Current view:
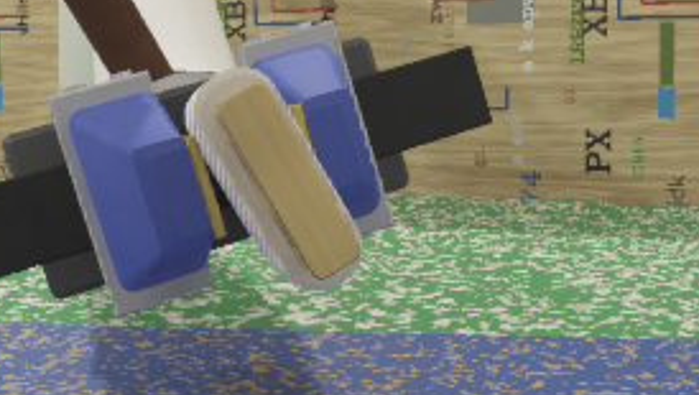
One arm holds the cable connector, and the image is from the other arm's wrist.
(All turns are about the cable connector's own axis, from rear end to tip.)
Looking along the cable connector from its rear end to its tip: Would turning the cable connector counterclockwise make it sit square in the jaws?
Yes
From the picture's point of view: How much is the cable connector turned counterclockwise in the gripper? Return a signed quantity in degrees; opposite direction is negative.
13
